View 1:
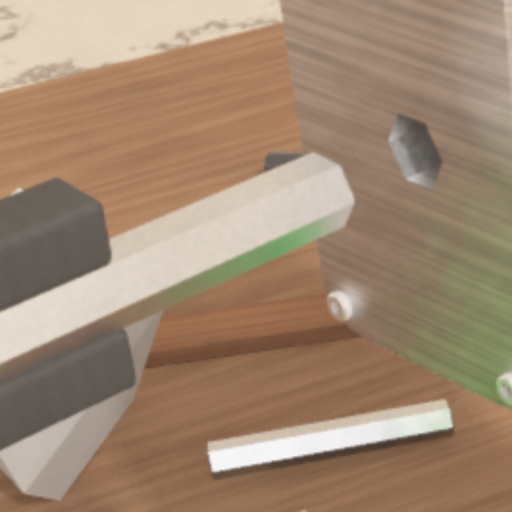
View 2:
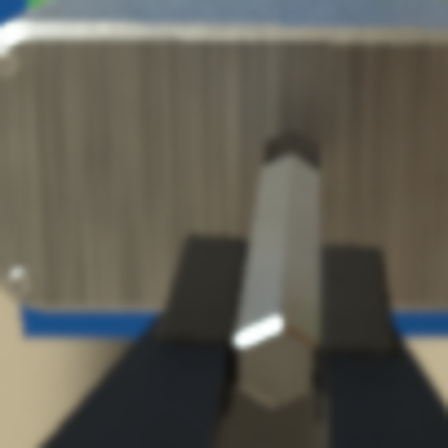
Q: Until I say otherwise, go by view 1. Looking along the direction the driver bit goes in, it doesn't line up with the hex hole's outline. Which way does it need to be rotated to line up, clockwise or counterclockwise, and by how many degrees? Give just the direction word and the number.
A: counterclockwise 4
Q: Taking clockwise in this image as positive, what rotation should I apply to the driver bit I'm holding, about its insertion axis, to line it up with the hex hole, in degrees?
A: -4°
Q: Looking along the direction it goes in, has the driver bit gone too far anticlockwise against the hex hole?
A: No
